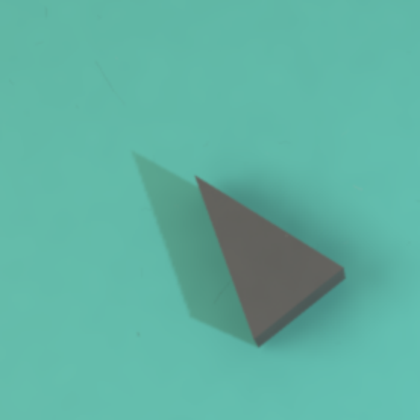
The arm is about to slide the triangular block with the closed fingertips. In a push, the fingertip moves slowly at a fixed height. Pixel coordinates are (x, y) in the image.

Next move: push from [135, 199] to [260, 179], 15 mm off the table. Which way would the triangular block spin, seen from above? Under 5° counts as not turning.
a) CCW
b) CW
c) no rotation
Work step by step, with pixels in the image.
In the image, it goes mostly right.
The center of mass is at [265, 265].
The push's line passes above the center of mass.
Pushing right, above the center of mass, turns it clockwise.
Answer: b
